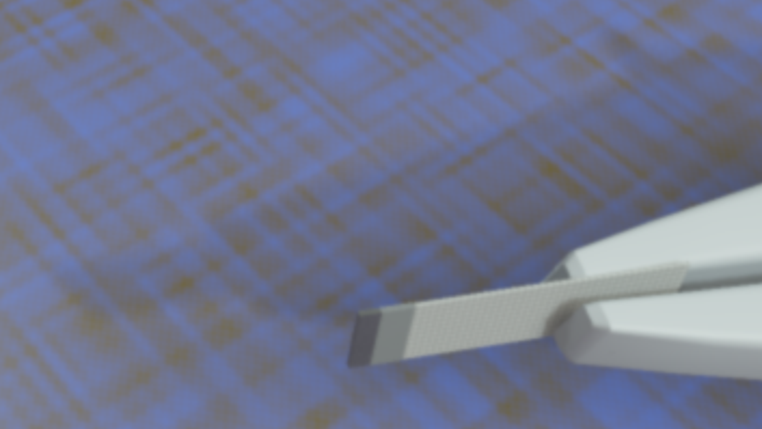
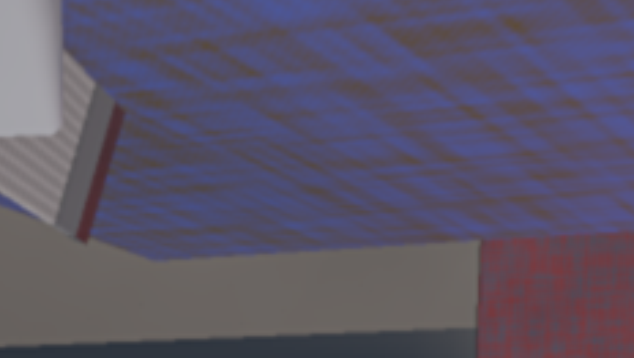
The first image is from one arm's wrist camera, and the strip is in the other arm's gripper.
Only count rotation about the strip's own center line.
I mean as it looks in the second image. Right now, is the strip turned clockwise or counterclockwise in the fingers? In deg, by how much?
Clockwise, 18 degrees
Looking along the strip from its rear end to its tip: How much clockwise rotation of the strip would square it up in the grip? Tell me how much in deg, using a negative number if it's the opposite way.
-18
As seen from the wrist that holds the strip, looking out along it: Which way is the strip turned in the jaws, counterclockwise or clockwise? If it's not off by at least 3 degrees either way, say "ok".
Clockwise
